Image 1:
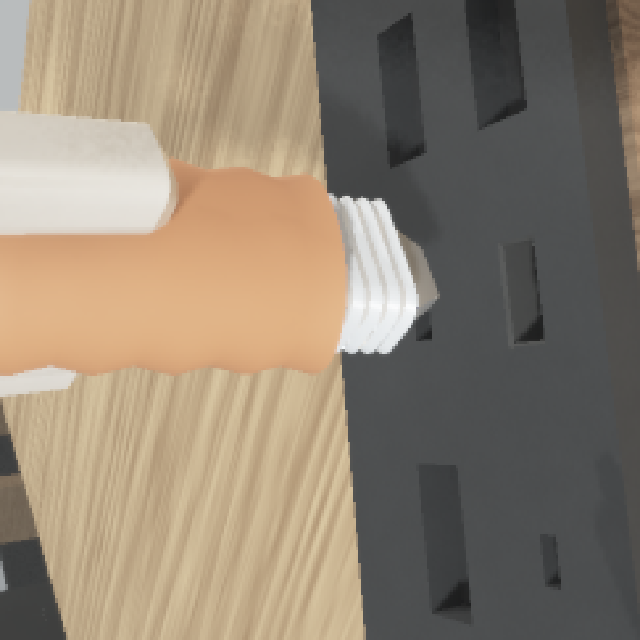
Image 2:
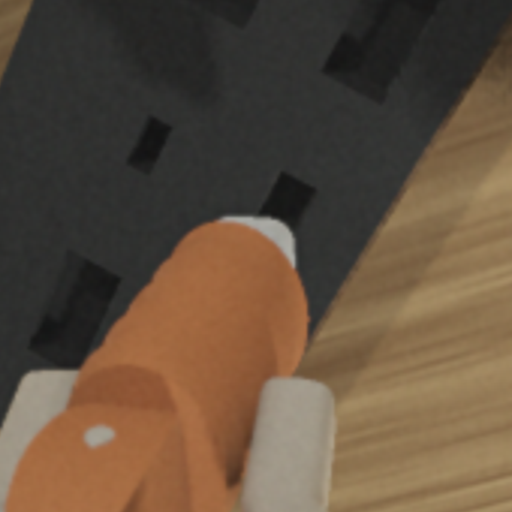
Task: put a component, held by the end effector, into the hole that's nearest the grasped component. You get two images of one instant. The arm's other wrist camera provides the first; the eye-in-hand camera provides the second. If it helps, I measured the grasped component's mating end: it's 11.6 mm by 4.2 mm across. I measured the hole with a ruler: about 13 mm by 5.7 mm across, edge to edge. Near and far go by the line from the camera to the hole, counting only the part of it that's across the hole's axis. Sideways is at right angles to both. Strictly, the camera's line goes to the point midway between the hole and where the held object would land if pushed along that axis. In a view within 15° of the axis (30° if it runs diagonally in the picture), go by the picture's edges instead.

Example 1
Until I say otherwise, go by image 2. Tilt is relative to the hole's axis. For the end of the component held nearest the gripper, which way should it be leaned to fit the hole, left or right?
right
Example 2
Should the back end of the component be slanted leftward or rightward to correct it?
It should be slanted rightward.
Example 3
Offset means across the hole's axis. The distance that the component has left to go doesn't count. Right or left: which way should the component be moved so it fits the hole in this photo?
left
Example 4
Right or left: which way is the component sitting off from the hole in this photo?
right
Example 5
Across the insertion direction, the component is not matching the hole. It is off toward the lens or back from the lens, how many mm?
Toward the lens, 1.9 mm.
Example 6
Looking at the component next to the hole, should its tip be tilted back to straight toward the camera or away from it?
Its tip should be tilted back toward the camera.
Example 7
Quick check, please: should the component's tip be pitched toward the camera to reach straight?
Yes
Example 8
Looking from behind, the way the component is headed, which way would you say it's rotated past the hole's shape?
Counterclockwise.
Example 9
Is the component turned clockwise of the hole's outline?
No.
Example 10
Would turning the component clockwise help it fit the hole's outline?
Yes.
